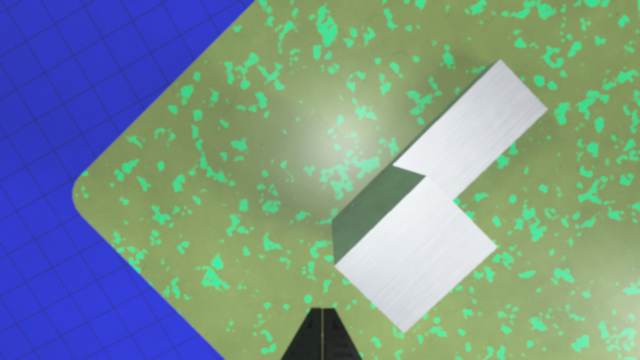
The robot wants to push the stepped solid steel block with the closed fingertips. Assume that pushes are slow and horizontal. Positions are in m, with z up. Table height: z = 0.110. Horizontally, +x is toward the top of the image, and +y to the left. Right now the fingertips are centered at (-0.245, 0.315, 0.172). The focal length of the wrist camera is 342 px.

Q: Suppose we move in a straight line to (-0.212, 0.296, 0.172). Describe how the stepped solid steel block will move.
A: It slides, and turns clockwise by about 15° (seen from above).

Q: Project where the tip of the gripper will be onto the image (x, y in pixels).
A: (374, 241)

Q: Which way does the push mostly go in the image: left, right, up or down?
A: up

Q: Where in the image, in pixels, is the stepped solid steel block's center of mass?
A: (411, 208)

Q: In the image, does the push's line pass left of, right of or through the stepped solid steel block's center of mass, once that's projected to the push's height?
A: Left of it

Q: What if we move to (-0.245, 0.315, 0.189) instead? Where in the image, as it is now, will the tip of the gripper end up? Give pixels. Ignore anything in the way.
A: (322, 357)

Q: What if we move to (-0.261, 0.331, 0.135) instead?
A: (290, 319)

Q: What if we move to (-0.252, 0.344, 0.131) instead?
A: (262, 296)

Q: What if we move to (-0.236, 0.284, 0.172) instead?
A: (406, 306)
